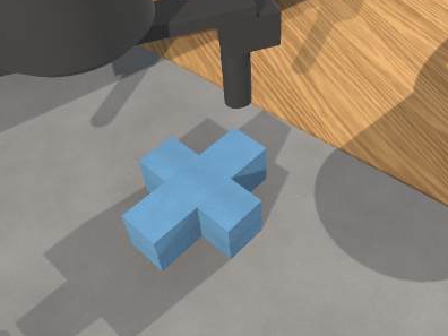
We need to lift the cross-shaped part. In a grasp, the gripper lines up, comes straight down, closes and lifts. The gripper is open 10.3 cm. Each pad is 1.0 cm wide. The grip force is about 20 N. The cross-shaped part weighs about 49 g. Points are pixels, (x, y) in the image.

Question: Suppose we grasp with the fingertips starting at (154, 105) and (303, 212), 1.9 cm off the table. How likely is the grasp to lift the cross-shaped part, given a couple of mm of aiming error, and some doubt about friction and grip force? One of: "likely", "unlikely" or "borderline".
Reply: likely
